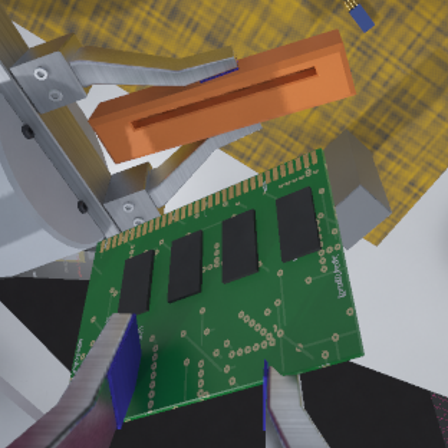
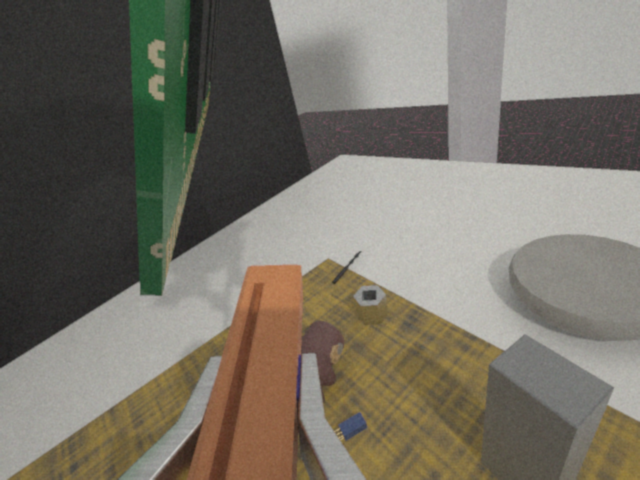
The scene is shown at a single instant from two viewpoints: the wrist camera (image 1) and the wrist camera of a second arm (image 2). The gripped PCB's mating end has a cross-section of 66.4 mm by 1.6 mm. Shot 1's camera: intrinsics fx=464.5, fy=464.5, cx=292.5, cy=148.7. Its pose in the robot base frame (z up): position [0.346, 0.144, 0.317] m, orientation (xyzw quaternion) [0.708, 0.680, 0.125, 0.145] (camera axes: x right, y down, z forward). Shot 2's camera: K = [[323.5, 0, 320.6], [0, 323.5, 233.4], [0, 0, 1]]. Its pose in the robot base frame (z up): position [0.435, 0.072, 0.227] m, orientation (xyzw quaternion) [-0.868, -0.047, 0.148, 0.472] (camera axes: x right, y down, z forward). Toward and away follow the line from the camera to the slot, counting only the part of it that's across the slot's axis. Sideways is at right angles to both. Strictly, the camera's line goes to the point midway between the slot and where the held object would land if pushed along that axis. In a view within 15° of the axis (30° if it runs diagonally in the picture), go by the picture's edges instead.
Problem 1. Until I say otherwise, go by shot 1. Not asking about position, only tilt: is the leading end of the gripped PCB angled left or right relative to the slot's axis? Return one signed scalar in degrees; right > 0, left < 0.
-7.3
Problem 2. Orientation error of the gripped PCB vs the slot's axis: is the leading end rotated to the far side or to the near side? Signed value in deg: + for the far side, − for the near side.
-14.0
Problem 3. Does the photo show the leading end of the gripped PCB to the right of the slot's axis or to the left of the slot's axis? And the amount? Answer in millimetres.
Left, 0.3 mm
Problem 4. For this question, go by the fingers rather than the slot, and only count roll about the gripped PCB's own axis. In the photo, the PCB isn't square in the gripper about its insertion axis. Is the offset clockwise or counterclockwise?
Counterclockwise
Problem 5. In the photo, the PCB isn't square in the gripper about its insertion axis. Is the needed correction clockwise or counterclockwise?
Clockwise
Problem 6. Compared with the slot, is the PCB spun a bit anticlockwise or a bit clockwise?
anticlockwise
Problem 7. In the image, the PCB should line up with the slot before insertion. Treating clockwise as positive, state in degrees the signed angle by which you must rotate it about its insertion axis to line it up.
+11.9°
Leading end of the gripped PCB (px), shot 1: (201, 199)
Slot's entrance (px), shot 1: (221, 99)
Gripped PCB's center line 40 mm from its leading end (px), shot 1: (196, 370)
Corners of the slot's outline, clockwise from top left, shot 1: (130, 122), (314, 66), (317, 75), (134, 130)
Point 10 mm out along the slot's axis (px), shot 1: (219, 113)
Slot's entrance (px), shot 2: (240, 367)
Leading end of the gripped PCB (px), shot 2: (191, 152)
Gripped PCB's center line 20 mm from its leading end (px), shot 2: (199, 8)
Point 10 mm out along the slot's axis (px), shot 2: (234, 339)
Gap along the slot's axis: 54.8 mm
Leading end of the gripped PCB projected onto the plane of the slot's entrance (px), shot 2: (240, 368)
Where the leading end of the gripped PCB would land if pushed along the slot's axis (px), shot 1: (220, 99)
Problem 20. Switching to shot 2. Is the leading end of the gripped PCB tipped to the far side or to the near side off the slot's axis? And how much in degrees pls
Far side, 6.6°
